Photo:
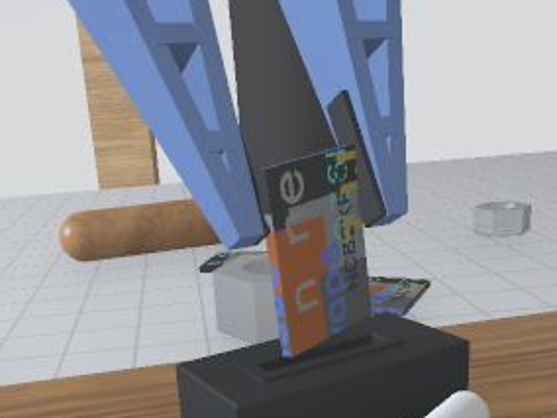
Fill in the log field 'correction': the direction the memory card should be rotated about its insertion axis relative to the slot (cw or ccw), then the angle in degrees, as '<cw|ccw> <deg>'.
cw 18
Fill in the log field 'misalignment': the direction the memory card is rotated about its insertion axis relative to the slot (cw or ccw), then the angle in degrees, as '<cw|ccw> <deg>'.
ccw 18
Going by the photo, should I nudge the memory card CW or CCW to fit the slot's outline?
Nudge it 18° CW.
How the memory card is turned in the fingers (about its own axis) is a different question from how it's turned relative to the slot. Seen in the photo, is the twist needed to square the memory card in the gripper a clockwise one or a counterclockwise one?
It's a clockwise twist.
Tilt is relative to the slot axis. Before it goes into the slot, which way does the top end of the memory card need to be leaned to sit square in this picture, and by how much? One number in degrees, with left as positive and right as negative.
-5°
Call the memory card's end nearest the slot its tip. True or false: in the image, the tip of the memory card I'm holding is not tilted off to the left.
True
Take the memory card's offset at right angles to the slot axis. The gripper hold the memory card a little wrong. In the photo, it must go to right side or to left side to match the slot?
Left side
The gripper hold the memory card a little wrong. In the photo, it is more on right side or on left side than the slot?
Right side
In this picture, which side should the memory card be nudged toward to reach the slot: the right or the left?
It should be nudged toward the left.
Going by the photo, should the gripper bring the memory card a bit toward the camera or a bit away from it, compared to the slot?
A bit away from the camera, 1.8 mm.
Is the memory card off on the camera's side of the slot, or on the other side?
the camera's side
